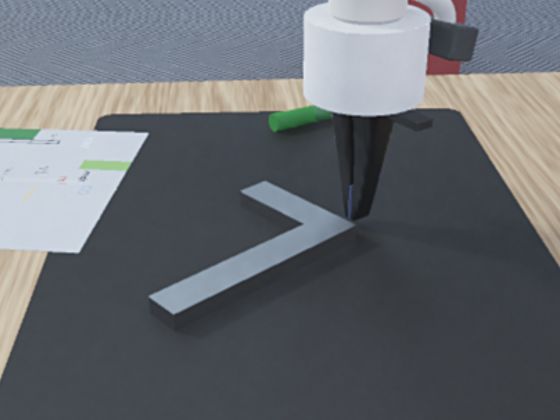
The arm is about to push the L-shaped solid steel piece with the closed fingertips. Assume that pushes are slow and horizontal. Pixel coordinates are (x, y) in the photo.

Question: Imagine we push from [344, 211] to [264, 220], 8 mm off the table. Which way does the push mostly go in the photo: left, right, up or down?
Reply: left

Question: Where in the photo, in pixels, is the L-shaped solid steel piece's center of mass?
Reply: [267, 247]

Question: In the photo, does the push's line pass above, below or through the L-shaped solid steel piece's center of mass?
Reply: Above it

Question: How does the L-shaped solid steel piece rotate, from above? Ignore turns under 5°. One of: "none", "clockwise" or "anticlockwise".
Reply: anticlockwise
